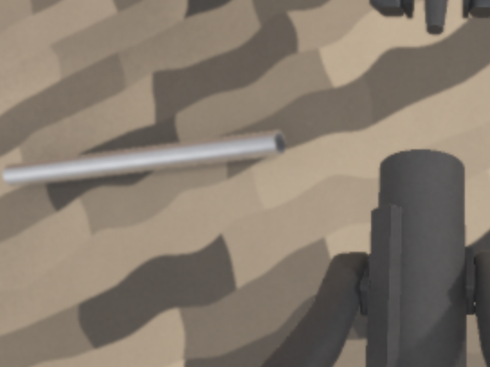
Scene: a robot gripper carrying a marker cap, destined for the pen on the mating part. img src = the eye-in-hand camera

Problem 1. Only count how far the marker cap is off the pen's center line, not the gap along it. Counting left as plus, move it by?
-1 mm
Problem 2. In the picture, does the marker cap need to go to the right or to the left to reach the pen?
It needs to go to the right.
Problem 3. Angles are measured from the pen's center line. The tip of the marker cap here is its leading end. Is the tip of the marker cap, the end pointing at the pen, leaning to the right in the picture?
No
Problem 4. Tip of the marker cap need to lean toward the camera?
Yes
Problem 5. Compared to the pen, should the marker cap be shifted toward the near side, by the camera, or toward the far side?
Toward the near side, 4 mm.
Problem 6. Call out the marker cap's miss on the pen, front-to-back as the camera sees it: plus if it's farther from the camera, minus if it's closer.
+4 mm
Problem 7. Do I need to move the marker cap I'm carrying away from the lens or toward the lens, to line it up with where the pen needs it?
I need to move it toward the lens.
